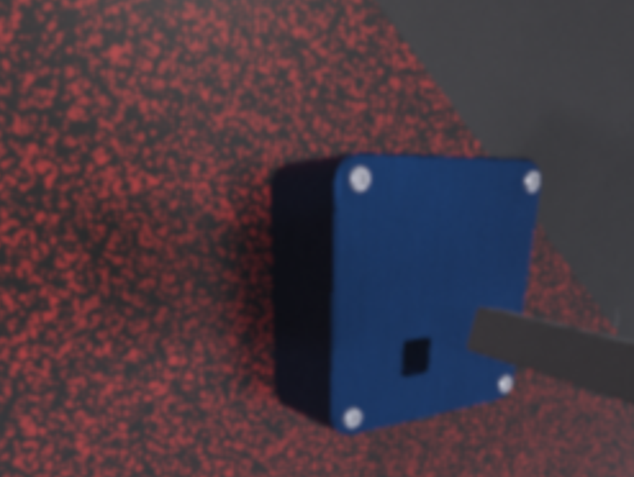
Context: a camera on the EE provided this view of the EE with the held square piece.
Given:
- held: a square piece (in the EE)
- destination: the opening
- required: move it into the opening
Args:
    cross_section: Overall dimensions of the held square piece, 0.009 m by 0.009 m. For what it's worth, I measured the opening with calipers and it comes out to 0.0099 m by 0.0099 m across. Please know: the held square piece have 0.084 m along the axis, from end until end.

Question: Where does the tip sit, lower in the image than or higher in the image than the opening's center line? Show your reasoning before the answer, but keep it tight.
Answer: Tip at x=486, y=330, opening at x=416, y=357
Gap along the axis ≈ 28.6 mm
Pushed straight in, it lands at x=395, y=313
Its miss has a component of 38.4 px up in the image
Scale that way ≈ 4.05 px/mm
Offset = 38.4 / 4.05 = 9.5 mm
=> Higher
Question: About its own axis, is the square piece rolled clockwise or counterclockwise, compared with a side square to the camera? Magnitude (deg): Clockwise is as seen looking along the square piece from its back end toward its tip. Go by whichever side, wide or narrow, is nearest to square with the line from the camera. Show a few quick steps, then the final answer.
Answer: Across its tip, its midline runs from x=480, y=351 to x=492, y=308
Square to the camera, that would run from x=478, y=351 to x=494, y=308
So it's rolled about 6° counterclockwise
=> Counterclockwise, 6°
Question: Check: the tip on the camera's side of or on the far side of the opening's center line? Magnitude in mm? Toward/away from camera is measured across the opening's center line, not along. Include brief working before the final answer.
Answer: Tip at x=486, y=330, opening at x=416, y=357
Gap along the axis ≈ 28.6 mm
Pushed straight in, it lands at x=395, y=313
Its miss has a component of 31.3 px towards the camera
Scale that way ≈ 2.88 px/mm
Offset = 31.3 / 2.88 = 10.9 mm
=> Camera's side, 10.9 mm
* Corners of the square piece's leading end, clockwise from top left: x=477, y=306, x=507, y=310, x=494, y=352, x=465, y=350
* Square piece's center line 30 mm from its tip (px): x=620, y=367
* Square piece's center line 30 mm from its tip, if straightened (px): x=626, y=356
